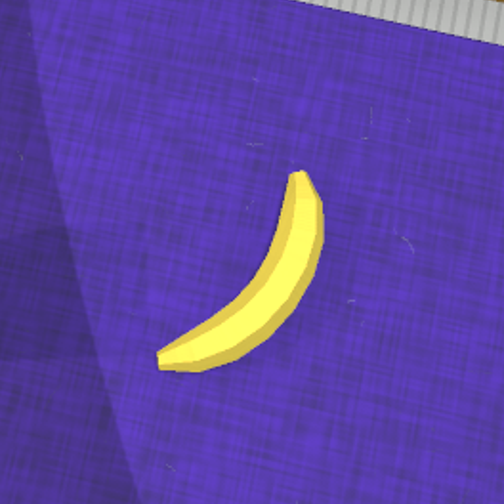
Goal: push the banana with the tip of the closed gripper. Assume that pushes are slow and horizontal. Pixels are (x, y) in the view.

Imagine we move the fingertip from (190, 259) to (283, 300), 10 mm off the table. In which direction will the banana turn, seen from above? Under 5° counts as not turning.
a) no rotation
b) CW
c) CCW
c
